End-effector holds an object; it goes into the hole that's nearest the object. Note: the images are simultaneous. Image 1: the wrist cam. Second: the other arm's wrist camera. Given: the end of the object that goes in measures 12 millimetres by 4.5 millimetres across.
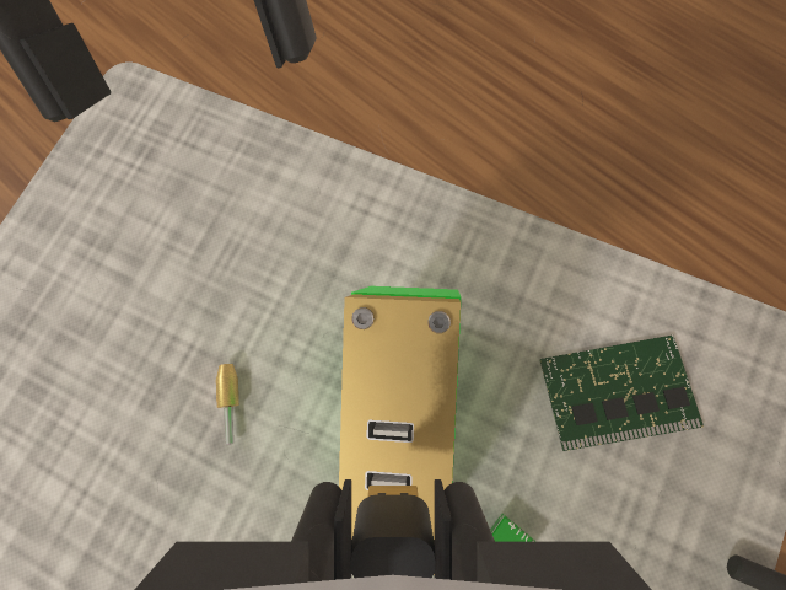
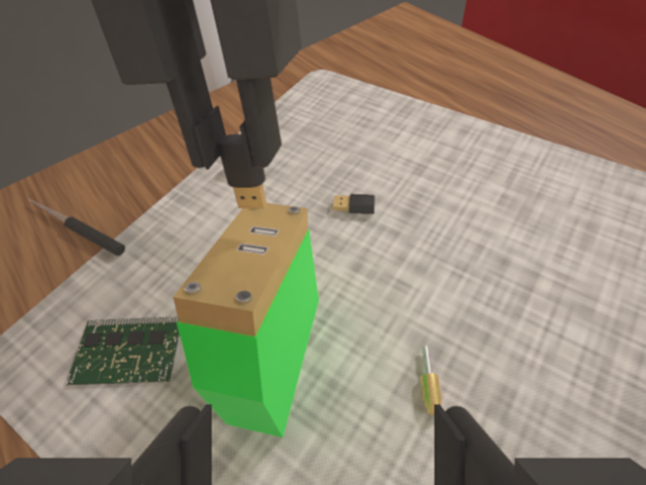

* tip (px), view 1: x=392, y=494
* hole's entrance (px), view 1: x=388, y=482
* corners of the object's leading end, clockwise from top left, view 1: x=368, y=485, x=417, y=485, x=417, y=503, x=368, y=503
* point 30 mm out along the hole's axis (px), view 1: x=372, y=543
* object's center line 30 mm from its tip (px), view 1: x=392, y=559
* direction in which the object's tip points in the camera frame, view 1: [0.00, 0.00, 1.00]
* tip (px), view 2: x=252, y=206
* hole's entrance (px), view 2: x=264, y=231
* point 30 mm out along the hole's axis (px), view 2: x=259, y=171
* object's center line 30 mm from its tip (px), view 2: x=237, y=141
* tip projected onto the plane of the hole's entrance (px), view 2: x=255, y=235
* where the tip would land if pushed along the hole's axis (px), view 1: x=398, y=468
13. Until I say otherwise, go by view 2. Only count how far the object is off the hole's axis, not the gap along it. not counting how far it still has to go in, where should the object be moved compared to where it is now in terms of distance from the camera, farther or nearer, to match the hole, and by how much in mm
farther, 2.8 mm
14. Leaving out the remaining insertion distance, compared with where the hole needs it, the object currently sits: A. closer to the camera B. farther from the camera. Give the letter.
A
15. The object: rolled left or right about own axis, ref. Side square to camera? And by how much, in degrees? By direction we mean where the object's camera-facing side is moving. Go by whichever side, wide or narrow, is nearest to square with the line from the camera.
left, 25 deg
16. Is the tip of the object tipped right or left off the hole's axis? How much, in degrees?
right, 7 deg
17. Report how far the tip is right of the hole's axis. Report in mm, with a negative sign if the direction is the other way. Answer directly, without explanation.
-4.1
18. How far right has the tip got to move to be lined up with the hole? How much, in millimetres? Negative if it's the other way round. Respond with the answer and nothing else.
4.1
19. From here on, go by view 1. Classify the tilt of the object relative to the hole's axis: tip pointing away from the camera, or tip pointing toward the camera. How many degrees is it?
away, 5 deg
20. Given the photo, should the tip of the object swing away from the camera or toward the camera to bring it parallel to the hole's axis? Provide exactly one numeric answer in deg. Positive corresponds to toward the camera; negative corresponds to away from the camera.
5
